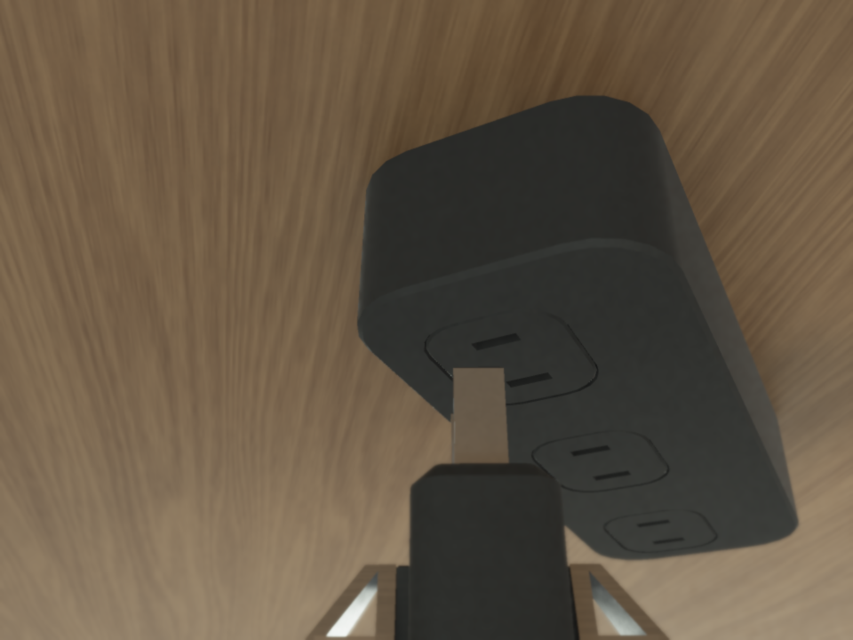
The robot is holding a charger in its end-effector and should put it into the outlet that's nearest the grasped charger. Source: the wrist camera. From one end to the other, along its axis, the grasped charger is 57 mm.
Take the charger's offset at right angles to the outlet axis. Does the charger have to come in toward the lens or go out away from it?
out
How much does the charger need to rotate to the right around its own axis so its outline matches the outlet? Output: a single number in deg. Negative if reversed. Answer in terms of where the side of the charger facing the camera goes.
-27.1
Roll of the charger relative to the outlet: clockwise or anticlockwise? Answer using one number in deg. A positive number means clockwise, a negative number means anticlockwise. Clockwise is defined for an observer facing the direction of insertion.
27.1
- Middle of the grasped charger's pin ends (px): [475, 392]
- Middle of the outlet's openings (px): [513, 361]
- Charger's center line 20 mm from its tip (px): [480, 540]
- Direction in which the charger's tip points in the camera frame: [-0.01, -0.85, 0.53]
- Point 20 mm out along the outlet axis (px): [518, 490]
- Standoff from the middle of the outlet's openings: 11 mm
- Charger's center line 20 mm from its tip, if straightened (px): [477, 540]
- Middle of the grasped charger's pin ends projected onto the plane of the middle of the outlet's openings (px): [474, 324]
